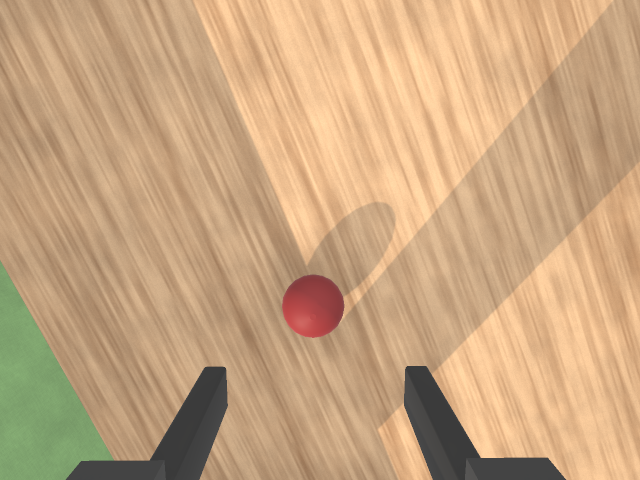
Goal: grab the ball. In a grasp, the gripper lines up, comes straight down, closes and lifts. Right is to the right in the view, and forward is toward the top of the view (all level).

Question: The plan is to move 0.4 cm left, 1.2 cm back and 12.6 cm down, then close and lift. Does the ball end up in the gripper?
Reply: Yes

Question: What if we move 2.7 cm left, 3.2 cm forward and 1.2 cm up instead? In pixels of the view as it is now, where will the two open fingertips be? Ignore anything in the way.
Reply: [129, 315] and [333, 315]

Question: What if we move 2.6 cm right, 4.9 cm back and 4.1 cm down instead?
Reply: [302, 431] and [432, 430]
